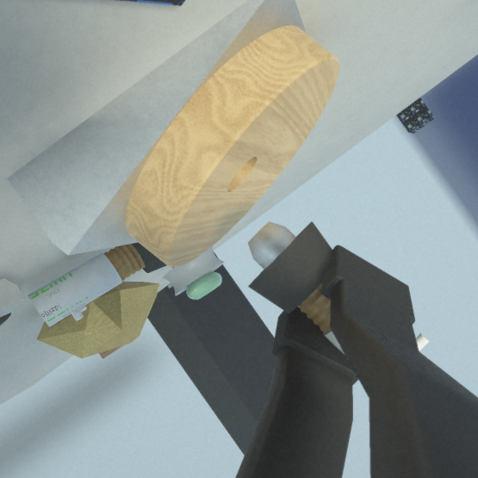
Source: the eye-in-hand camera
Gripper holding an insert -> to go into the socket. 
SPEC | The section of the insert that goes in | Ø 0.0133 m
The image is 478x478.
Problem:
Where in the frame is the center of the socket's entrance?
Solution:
(242, 174)
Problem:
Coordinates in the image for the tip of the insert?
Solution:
(258, 232)
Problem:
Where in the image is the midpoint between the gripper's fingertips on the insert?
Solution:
(342, 302)
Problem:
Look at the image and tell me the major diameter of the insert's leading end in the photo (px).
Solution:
31
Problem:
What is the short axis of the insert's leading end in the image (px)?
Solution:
1
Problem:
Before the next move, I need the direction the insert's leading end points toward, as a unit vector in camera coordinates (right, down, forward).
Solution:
[-0.71, -0.70, -0.04]
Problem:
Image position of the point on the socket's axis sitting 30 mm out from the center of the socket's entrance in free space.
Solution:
(319, 236)
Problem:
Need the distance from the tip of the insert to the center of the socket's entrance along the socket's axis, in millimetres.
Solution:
15.2
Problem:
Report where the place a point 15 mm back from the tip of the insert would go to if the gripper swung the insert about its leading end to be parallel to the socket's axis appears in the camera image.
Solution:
(298, 264)
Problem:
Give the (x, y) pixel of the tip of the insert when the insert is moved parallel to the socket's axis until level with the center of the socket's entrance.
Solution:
(218, 200)
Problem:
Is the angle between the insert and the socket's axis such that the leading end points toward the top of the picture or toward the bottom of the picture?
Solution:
up
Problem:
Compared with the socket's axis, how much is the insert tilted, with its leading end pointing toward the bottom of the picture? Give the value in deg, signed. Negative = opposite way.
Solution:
-5.6
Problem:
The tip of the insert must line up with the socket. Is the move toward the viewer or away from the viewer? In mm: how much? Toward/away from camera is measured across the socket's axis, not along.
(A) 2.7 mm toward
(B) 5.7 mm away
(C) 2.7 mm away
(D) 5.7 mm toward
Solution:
C
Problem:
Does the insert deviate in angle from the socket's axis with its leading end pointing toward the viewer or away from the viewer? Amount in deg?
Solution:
4.2° toward
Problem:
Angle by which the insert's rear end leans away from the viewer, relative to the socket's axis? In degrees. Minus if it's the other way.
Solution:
4.2
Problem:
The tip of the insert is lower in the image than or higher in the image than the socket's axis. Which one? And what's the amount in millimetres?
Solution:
10.4 mm lower
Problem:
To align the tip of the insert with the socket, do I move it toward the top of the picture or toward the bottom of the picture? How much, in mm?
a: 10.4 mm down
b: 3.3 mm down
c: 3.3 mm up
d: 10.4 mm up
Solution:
d
